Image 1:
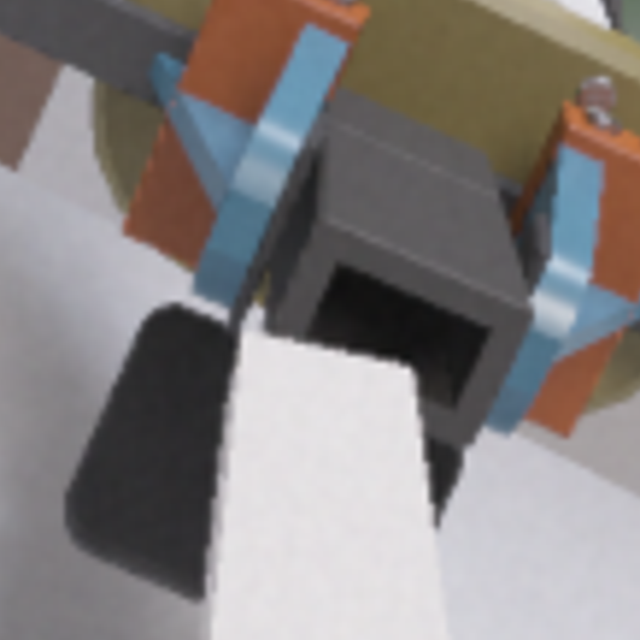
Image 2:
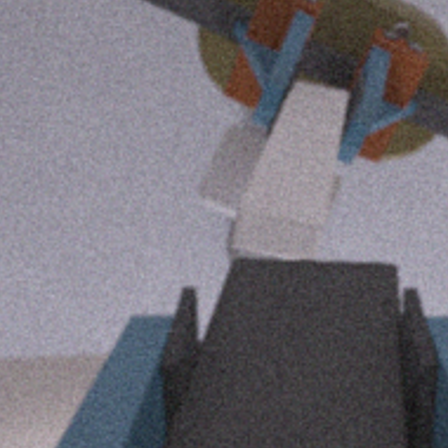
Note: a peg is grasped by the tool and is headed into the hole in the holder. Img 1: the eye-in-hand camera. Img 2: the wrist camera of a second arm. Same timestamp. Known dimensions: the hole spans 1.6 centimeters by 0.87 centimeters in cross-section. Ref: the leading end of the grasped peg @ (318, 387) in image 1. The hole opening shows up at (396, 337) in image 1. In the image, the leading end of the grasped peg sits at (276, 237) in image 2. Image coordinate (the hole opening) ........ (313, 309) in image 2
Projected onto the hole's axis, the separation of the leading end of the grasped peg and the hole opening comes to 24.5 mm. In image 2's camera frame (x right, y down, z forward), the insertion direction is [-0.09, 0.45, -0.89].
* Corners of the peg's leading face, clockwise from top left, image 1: (249, 338), (401, 371), (385, 435), (235, 402)
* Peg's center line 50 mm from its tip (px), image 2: (303, 149)
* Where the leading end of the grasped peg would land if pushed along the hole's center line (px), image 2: (258, 305)
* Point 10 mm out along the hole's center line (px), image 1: (399, 368)

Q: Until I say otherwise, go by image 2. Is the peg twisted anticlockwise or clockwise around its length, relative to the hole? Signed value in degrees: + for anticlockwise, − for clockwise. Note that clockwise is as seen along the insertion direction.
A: 11
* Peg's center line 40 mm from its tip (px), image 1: (319, 573)

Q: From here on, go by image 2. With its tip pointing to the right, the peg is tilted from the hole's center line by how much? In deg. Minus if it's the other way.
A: -1

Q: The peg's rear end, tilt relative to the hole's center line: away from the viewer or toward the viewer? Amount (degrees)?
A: 0°
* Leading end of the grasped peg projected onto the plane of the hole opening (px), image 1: (320, 307)

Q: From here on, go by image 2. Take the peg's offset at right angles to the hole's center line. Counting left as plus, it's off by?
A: 8 mm

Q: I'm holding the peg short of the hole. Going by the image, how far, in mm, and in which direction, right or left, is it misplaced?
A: 8 mm, left

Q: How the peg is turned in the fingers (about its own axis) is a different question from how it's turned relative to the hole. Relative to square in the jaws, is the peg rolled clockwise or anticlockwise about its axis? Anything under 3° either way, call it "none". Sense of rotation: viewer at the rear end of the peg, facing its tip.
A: Clockwise

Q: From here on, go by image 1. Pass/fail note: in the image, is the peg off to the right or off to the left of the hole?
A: Off to the left

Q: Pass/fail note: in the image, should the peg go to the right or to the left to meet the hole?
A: To the right
